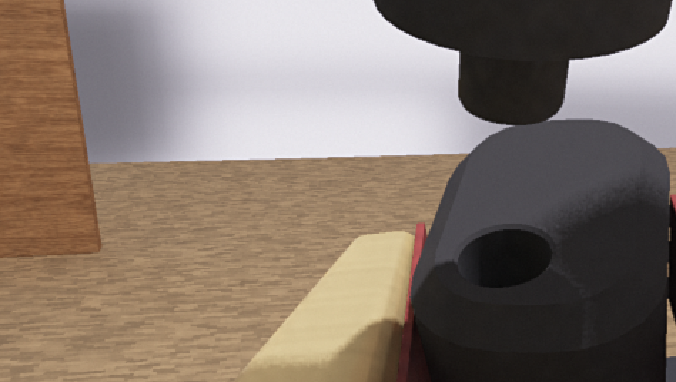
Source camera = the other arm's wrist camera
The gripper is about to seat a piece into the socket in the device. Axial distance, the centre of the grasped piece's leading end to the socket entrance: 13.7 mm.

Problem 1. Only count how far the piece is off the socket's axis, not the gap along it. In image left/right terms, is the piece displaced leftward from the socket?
No

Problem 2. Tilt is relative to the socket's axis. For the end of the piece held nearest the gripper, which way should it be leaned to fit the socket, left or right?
left

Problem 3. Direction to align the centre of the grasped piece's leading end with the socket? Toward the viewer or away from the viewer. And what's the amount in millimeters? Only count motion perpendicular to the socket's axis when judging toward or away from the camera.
3.9 mm away

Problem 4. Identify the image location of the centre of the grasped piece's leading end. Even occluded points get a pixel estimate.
[510, 100]

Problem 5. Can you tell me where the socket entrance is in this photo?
[503, 254]

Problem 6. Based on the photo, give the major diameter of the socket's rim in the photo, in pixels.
96

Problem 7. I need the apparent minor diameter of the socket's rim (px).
57

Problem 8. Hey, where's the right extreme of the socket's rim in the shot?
[551, 247]

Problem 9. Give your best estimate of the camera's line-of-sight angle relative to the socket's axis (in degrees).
53

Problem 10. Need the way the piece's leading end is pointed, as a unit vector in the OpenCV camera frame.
[-0.03, 0.74, 0.68]

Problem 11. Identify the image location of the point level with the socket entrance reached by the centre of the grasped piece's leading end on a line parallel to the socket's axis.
[532, 285]

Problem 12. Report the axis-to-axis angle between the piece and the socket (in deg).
11

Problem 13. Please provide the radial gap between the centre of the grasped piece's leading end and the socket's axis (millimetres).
4.3
